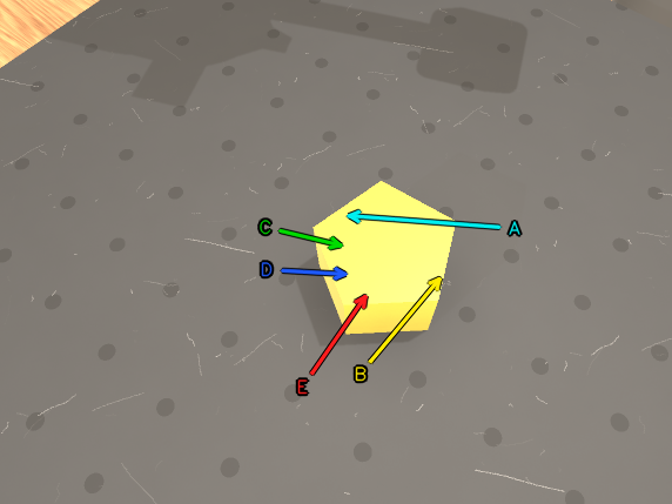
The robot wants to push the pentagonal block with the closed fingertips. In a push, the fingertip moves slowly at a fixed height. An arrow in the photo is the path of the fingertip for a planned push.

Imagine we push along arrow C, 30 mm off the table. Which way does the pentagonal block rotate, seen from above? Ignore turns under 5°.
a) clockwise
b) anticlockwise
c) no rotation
c
